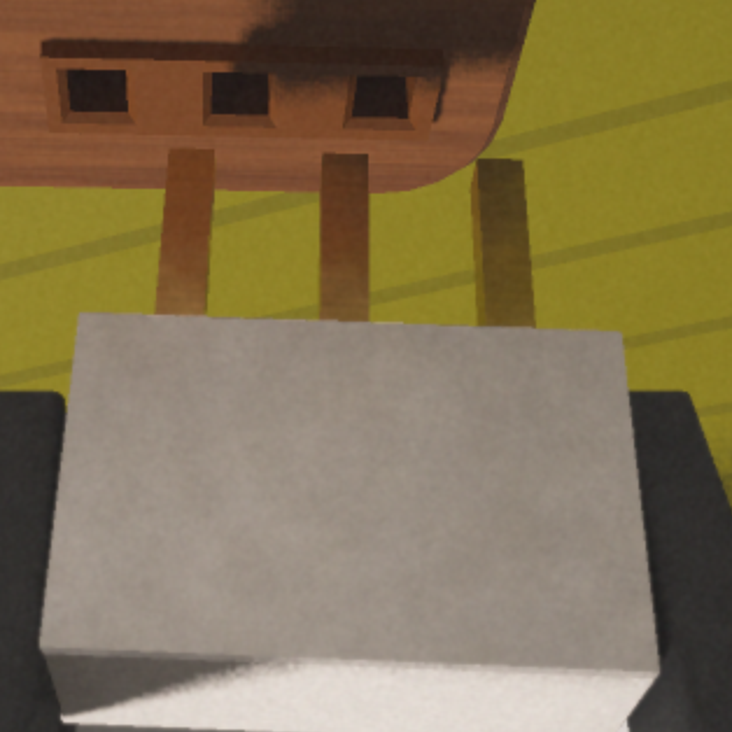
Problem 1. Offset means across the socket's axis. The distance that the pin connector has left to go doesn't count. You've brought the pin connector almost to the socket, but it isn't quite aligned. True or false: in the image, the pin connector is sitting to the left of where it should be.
False

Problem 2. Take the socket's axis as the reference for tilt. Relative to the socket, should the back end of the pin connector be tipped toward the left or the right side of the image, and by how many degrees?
Toward the right side, 2.4 degrees

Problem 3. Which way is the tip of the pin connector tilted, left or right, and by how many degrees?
Right, 2.4 degrees

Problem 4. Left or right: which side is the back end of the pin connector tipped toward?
Left

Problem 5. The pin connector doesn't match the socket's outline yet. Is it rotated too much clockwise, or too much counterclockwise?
It's rotated too much counterclockwise.

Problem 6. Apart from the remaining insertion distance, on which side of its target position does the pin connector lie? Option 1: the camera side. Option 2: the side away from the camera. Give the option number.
1

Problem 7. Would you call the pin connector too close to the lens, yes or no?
Yes
